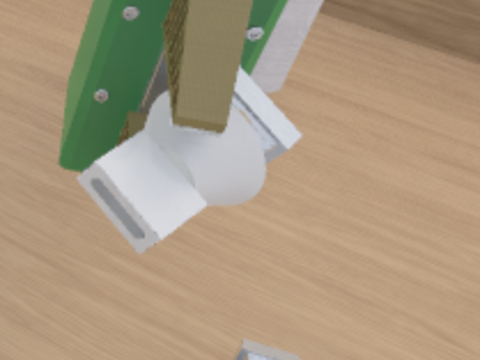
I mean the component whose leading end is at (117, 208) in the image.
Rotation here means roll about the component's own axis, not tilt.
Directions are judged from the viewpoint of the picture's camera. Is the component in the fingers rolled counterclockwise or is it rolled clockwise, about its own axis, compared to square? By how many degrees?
clockwise, 22°
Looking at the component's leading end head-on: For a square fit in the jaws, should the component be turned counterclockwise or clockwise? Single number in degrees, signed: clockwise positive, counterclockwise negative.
-22
